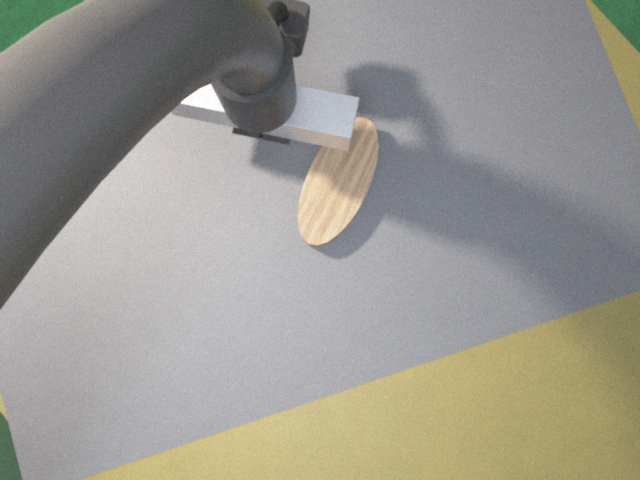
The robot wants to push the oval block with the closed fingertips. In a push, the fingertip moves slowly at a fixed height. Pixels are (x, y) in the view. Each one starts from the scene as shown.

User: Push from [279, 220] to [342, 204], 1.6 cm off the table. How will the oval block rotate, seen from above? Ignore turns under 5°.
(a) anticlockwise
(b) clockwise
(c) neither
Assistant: a

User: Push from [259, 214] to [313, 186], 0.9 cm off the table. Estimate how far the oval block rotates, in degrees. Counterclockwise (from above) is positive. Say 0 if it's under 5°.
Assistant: 0

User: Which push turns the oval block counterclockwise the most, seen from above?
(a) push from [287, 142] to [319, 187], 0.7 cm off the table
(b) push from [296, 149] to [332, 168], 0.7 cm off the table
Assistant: (a)

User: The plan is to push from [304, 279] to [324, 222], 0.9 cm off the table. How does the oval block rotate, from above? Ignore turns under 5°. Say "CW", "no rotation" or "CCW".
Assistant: no rotation

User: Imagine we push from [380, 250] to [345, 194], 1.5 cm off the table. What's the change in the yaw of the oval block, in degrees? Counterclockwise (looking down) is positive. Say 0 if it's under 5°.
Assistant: 0

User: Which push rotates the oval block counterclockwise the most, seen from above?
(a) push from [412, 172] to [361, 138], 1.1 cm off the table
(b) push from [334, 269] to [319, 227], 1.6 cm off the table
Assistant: (a)
